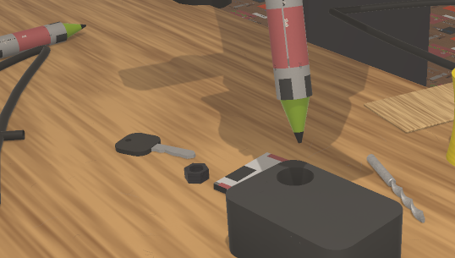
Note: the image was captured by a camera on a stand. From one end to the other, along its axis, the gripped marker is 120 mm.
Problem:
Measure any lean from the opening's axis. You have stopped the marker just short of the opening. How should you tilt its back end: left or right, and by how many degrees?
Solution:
Right, 5°
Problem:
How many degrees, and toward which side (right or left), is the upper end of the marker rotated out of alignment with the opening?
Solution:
5° to the left
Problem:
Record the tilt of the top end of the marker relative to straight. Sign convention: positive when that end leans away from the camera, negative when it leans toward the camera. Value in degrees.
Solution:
15°
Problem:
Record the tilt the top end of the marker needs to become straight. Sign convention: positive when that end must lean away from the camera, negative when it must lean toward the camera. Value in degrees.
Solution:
-15°
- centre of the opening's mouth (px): (295, 176)
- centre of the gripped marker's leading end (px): (299, 142)
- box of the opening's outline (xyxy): [276, 167, 314, 185]
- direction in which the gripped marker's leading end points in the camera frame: [0.10, 0.97, 0.20]
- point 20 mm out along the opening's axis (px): (294, 141)
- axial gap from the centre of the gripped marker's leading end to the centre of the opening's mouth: 19.0 mm
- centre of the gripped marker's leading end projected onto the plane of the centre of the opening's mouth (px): (300, 176)
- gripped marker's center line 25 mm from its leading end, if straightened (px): (298, 96)
